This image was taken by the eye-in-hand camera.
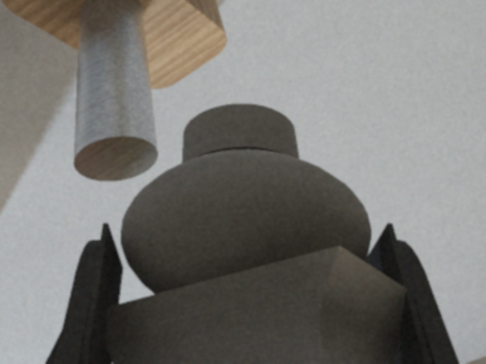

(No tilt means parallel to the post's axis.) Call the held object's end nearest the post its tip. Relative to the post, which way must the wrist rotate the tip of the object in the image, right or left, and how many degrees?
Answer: Left, 10 degrees
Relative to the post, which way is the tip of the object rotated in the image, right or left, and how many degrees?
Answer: Right, 10 degrees
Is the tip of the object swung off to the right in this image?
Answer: Yes.
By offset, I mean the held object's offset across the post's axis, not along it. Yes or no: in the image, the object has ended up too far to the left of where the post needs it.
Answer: No
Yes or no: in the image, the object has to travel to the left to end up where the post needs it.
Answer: Yes
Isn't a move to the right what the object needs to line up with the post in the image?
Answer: No
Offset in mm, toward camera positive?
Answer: 13.9 mm
